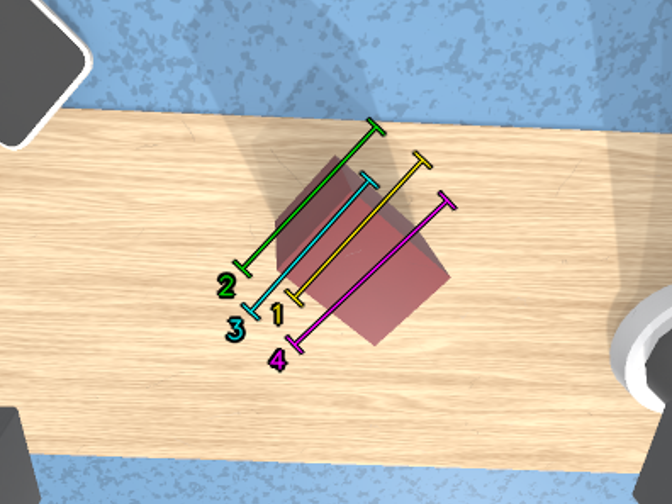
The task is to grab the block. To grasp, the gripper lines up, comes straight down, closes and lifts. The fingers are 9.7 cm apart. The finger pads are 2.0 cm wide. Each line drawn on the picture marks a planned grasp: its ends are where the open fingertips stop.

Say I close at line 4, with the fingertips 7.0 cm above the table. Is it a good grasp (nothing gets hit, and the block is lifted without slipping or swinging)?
No
